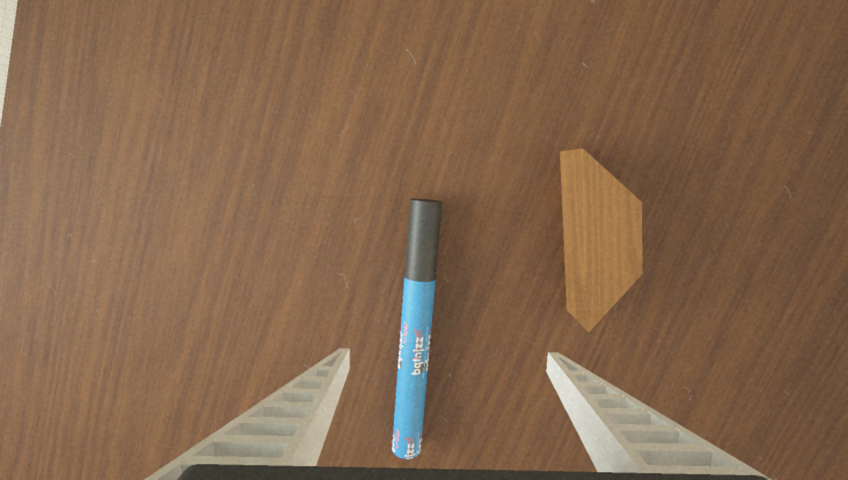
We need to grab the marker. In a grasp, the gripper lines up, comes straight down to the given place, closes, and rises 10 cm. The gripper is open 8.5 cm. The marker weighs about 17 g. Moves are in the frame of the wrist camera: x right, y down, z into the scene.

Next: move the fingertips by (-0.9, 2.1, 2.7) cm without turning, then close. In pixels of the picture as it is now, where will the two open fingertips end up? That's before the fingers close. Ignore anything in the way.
(342, 382) and (512, 385)

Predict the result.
The fingers miss it, and close on air.

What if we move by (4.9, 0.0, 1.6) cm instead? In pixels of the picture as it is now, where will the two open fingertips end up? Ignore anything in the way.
(459, 348) and (640, 351)

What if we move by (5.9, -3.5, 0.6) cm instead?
(485, 275) and (675, 278)
